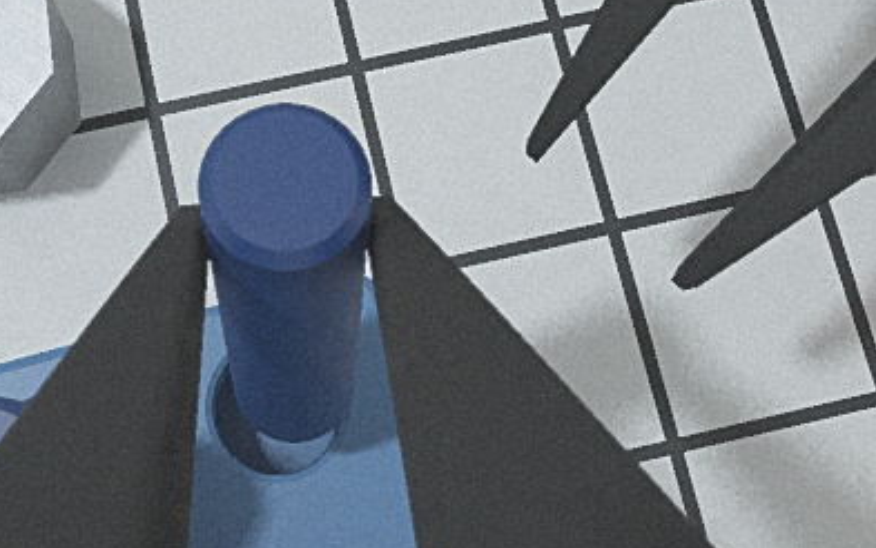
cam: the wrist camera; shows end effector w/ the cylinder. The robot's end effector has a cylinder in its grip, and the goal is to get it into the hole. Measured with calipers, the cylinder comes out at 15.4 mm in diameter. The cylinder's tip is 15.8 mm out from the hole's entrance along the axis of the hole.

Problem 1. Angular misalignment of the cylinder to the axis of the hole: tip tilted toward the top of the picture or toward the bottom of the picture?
Down
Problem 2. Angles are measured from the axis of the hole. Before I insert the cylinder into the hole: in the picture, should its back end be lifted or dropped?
Dropped
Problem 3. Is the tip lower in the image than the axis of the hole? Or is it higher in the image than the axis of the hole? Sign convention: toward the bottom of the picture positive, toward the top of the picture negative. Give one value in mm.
-2.5
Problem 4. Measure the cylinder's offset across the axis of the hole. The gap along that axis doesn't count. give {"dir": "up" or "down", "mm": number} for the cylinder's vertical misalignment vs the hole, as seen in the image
{"dir": "up", "mm": 2.5}
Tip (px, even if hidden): (294, 382)
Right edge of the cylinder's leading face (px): (344, 382)
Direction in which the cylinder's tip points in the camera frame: [0.02, 0.49, 0.87]
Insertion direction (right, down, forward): [0.00, 0.32, 0.95]
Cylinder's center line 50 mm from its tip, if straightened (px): (302, 363)
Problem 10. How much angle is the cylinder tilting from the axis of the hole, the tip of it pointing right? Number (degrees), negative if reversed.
1
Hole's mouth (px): (277, 406)
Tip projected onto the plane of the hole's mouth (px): (292, 387)
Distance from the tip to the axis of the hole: 3.2 mm
